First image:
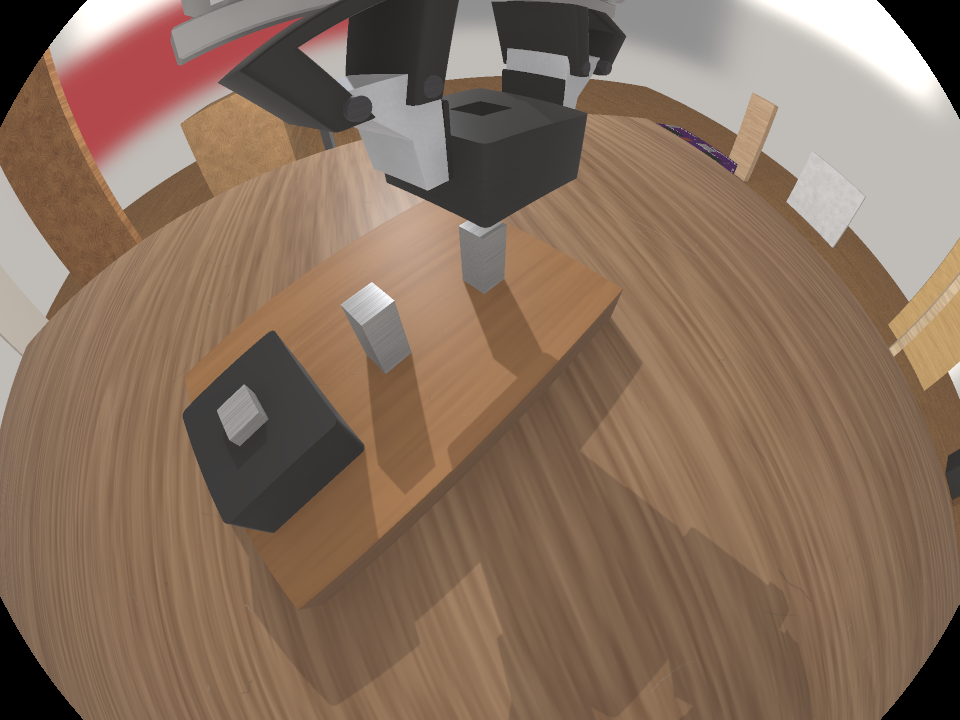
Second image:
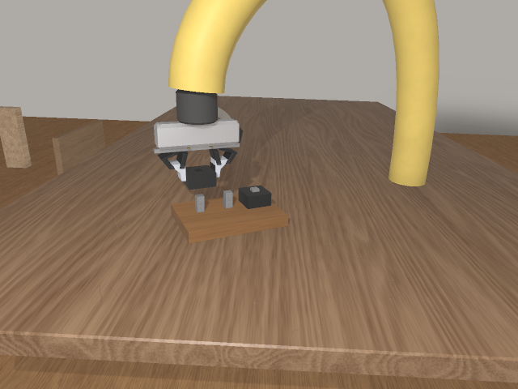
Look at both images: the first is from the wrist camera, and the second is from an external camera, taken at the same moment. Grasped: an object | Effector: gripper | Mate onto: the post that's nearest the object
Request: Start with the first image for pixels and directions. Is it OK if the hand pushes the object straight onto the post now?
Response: Yes. It's lined up and straight, so push it straight on.
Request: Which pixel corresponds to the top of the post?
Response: (482, 225)
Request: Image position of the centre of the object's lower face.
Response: (482, 174)
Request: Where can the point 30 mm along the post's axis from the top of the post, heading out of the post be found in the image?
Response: (481, 143)
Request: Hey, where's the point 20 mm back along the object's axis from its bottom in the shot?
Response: (481, 113)
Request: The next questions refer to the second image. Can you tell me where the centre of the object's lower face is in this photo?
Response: (199, 183)
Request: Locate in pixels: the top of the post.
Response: (199, 195)
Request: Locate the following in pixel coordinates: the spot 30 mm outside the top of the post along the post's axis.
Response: (199, 177)
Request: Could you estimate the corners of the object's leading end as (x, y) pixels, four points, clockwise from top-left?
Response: (182, 180), (208, 177), (216, 186), (189, 189)
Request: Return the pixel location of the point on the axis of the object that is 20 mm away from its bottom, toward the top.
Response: (198, 171)
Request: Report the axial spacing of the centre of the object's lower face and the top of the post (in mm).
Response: 19.3 mm
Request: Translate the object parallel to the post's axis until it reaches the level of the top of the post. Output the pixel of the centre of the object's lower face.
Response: (199, 195)
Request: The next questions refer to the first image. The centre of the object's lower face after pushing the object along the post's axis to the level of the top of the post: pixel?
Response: (482, 225)
